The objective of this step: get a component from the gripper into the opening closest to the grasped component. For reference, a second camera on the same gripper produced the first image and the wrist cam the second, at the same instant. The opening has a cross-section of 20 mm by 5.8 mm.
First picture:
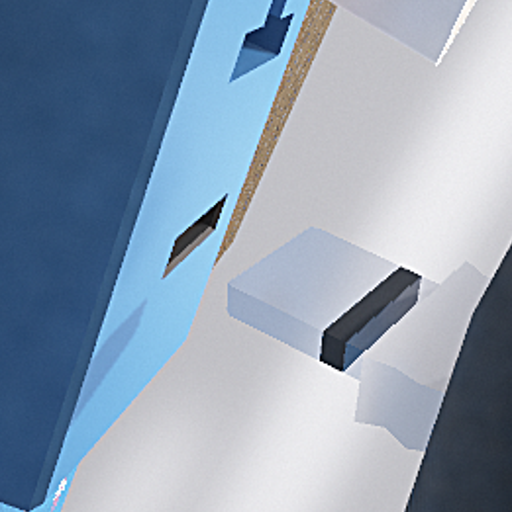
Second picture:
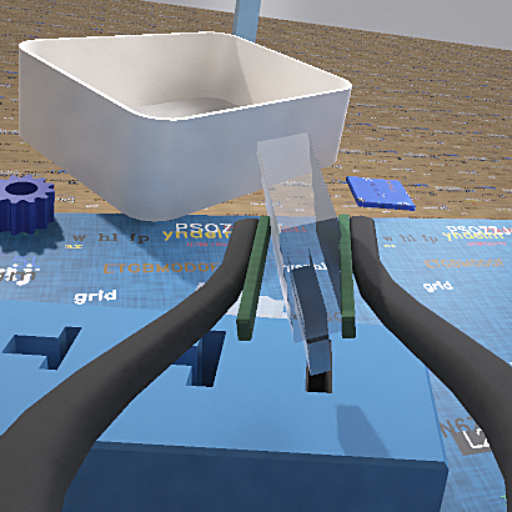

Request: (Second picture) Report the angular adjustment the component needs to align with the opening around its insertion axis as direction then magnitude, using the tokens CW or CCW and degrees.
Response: CW 15

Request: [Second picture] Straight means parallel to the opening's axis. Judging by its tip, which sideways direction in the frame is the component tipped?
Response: Right

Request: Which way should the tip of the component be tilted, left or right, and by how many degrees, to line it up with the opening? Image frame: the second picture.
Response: Left, 6 degrees

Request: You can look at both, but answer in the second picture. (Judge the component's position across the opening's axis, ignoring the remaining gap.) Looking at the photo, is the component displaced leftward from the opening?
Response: Yes

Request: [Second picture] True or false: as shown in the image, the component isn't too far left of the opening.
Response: False

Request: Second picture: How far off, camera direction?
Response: 5.9 mm too close to the camera.

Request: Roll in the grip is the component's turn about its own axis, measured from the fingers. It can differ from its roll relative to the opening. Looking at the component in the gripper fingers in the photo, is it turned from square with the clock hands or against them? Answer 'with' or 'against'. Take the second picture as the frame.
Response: against

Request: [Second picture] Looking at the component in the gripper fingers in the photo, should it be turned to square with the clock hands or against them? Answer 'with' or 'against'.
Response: with

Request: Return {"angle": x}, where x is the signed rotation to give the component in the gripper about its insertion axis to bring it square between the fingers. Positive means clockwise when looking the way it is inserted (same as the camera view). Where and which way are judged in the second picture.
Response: {"angle": 14}

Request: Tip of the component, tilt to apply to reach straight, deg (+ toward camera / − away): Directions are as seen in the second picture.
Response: 20°
